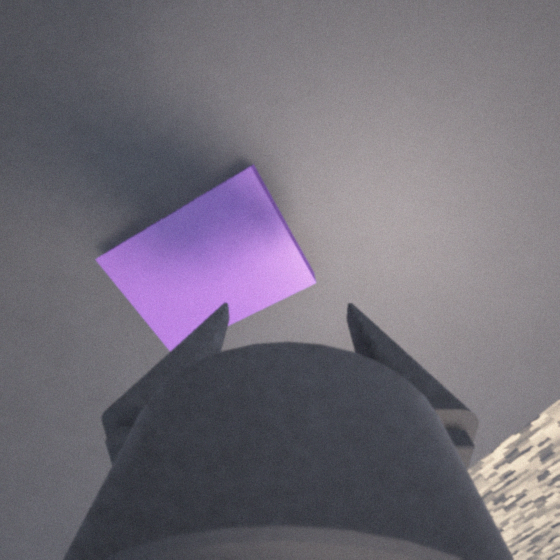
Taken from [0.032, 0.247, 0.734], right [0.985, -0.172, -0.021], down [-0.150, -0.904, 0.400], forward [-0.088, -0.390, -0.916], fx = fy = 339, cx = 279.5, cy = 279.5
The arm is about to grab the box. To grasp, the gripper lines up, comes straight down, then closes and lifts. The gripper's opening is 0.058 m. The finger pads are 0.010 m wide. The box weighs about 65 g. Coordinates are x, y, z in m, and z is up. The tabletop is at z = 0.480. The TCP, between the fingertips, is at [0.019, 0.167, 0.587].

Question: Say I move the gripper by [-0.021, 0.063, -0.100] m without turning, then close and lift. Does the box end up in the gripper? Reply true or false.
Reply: false

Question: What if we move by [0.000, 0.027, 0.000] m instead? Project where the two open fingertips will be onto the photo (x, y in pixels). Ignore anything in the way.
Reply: [215, 260] and [341, 259]

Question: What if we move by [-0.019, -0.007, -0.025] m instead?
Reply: [206, 304] and [307, 304]

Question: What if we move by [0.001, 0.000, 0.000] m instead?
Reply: [231, 310] and [349, 311]

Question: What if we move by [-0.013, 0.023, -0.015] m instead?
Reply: [198, 260] and [312, 260]
